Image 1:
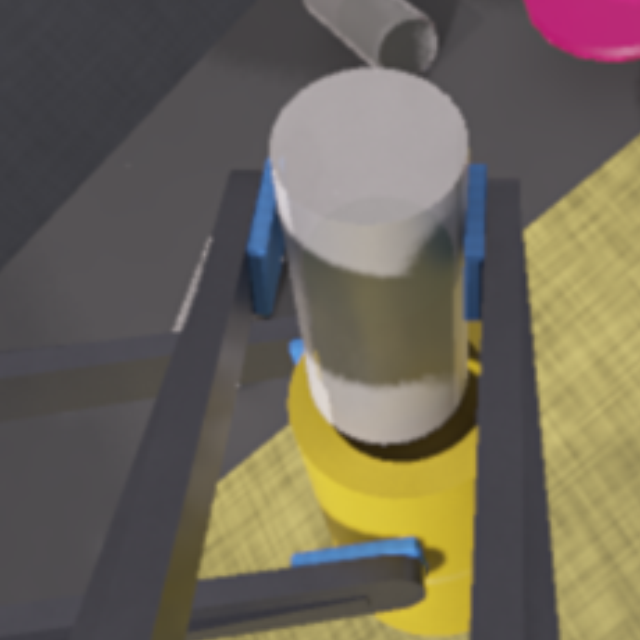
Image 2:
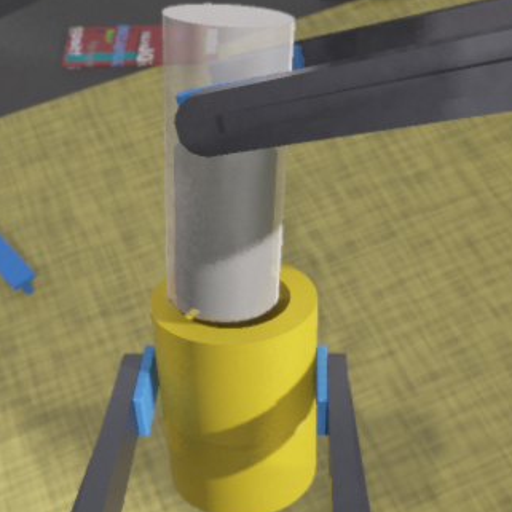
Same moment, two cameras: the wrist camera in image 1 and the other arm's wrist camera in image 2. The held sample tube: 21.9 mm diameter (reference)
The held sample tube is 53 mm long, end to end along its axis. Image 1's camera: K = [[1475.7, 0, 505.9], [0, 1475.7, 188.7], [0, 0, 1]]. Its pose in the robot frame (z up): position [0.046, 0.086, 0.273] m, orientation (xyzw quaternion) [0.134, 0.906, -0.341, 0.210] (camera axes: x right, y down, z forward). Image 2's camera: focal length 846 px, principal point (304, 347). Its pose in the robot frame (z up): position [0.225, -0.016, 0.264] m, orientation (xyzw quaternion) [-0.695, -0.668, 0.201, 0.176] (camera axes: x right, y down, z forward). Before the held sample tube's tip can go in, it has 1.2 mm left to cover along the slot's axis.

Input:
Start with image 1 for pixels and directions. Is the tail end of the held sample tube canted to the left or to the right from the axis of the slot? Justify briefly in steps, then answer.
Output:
Tip at (388, 374)
50 mm back along its center line: (370, 158)
If it were straight, that would be at (330, 138)
The difference has a component of 34.2 px to the right
At about 8.93 px/mm, that's 34.2 / 8.93 = 3.8 mm
Its tail end leans asin(3.8 / 50) = 4° that way, so its tip points to the left
So: right

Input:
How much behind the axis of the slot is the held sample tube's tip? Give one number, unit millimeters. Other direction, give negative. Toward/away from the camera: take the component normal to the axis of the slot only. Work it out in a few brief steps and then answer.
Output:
Image 1: tip at (388, 374), slot at (407, 389)
Image 2: tip at (222, 298), slot at (233, 297)
Let g be the gap along the axis, d the offset away from image 1's camera, and s the offset to the right in image 1
s ≈ -2.1 mm
In image 1 it looks 2.6 mm out along the axis: 0.54 g + 0.84 d + 0.01 s = 2.6
In image 2 it looks -0.1 mm out along the axis: 0.85 g - 0.03 d + 0.52 s = -0.1
Solving: g = 1.2 mm, d = 2.3 mm
So: 2.3

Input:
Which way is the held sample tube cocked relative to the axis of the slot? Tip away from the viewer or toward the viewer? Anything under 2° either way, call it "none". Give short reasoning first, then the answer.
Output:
If it were straight, the held sample tube would be seen about 33° from end-on
It's seen about 29° from end-on
Its tail end leans 33 - 29 = 4° toward the viewer, so its tip points away from the viewer
So: away
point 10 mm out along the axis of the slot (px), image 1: (398, 350)
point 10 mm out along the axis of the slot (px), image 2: (231, 253)
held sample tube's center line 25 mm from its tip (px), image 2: (225, 176)
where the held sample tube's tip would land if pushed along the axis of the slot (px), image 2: (222, 303)
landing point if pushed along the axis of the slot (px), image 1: (390, 379)
